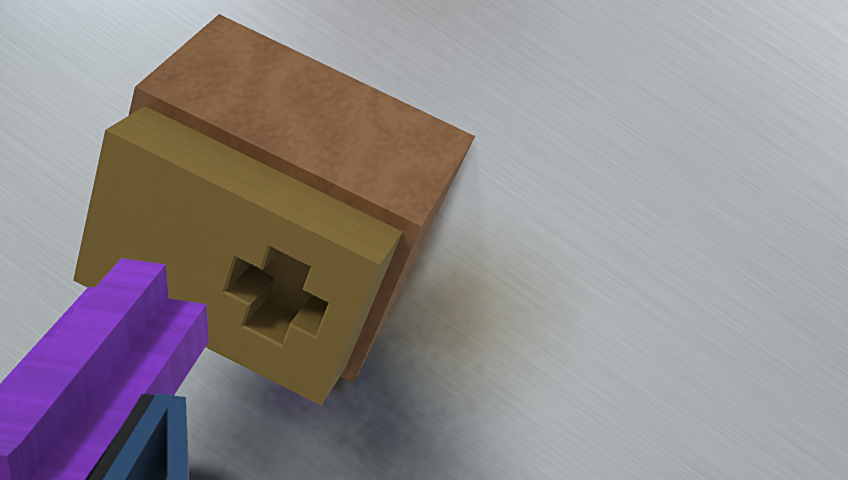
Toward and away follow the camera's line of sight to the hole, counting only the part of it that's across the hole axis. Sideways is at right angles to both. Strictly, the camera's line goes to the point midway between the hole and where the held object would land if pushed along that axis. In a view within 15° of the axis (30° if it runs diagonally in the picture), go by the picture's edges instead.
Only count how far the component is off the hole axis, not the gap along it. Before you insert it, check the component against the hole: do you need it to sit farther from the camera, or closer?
Farther
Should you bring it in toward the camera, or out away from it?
Out away from it
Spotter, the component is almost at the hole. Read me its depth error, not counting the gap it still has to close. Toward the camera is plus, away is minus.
+15.7 mm
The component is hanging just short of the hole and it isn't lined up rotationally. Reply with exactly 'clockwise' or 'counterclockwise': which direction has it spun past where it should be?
counterclockwise
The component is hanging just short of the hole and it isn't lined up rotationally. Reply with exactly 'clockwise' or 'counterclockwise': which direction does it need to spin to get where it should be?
clockwise
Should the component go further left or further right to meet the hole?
right
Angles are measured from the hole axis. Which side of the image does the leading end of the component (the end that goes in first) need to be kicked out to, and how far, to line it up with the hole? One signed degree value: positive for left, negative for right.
-6°
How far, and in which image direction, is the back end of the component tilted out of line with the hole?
6° to the right
